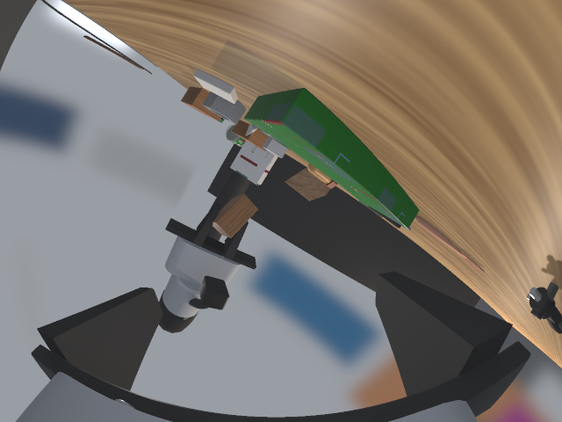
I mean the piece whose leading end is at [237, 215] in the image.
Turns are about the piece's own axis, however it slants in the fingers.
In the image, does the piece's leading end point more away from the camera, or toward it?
toward

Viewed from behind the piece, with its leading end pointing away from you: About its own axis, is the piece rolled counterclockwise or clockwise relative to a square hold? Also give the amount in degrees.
counterclockwise, 19 degrees
